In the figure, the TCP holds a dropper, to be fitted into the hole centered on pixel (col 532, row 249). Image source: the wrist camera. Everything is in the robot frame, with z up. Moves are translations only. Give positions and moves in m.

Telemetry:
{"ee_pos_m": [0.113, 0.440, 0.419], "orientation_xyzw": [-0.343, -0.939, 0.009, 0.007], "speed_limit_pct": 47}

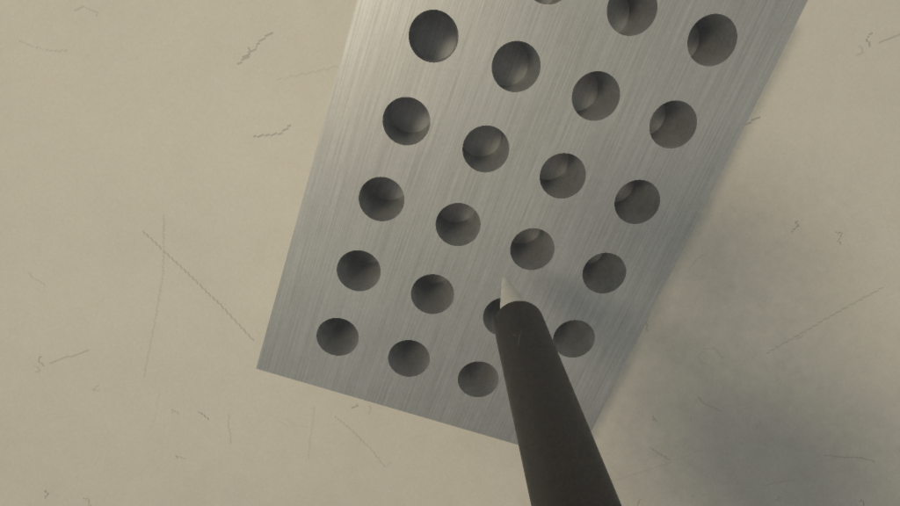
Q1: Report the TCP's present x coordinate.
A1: 0.113
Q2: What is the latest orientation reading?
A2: [-0.343, -0.939, 0.009, 0.007]
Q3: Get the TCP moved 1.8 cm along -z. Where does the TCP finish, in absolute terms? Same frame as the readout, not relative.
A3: [0.113, 0.440, 0.401]
